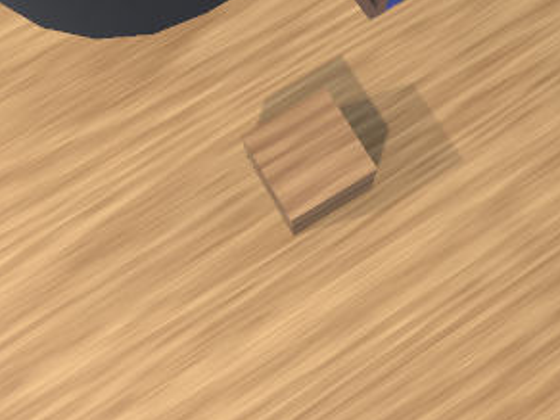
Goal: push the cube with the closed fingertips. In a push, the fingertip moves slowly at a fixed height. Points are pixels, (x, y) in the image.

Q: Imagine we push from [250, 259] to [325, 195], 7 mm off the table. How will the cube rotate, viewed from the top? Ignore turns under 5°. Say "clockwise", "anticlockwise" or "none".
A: anticlockwise
